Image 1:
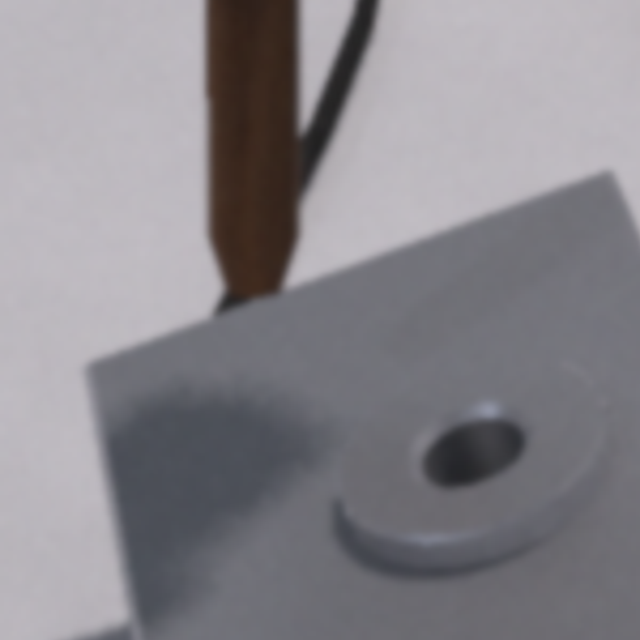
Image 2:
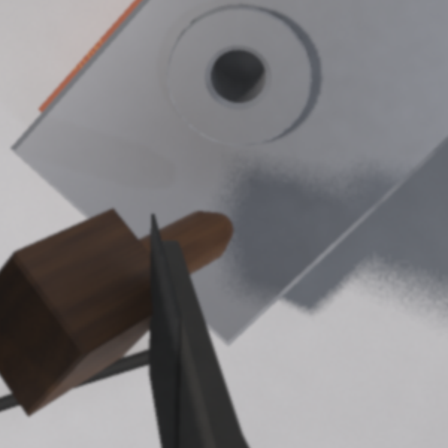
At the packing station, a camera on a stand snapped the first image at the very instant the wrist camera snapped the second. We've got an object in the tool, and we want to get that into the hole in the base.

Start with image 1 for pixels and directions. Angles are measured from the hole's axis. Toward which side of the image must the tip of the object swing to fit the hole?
Right

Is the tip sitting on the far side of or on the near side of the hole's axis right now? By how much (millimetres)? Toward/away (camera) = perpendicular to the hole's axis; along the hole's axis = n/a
Far side, 19.9 mm

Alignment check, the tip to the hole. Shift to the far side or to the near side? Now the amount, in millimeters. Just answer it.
Near side, 19.9 mm

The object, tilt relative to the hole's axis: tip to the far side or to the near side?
Near side

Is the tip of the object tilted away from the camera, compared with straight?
No

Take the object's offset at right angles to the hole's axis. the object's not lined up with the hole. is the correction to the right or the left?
to the right

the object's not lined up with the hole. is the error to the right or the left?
to the left
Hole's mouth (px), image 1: (470, 445)
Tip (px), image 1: (253, 290)
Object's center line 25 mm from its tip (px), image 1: (253, 13)
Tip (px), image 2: (220, 227)
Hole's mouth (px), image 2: (238, 77)
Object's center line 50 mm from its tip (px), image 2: (23, 333)
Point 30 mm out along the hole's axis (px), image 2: (229, 122)
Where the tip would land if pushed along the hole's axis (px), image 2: (223, 205)
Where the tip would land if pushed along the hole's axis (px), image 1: (291, 381)
